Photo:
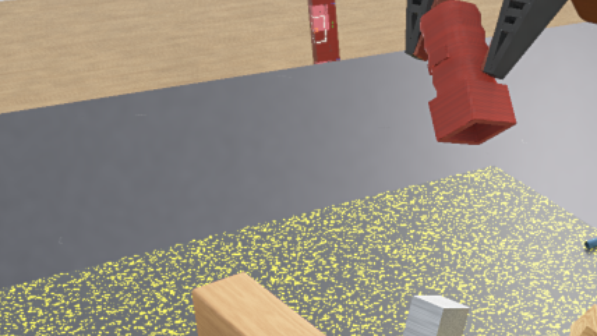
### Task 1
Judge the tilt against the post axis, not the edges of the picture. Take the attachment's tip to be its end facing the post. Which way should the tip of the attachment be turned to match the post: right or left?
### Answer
Left
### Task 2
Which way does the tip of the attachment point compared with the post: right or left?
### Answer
Right
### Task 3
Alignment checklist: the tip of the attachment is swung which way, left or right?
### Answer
right
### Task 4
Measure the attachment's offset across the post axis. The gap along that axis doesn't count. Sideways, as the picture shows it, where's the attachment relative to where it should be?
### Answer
Too far left
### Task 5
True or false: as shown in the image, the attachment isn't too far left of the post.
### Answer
False
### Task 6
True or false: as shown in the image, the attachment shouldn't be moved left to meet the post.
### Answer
True
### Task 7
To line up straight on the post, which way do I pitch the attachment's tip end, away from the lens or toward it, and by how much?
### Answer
Away from the lens, 22°
